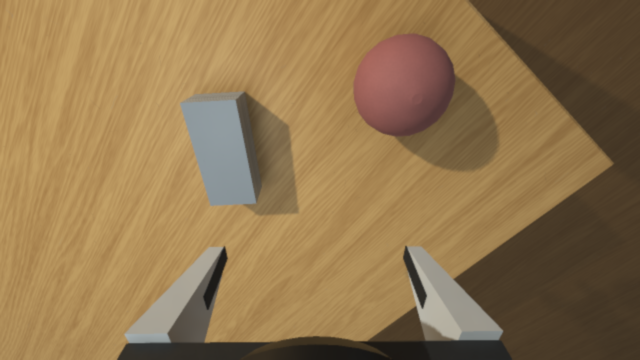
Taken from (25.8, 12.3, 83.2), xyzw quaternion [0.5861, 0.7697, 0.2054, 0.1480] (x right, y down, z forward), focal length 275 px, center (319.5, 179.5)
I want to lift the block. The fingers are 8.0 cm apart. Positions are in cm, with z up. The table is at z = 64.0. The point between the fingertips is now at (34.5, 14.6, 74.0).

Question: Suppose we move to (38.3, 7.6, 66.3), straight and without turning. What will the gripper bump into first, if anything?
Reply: Nothing
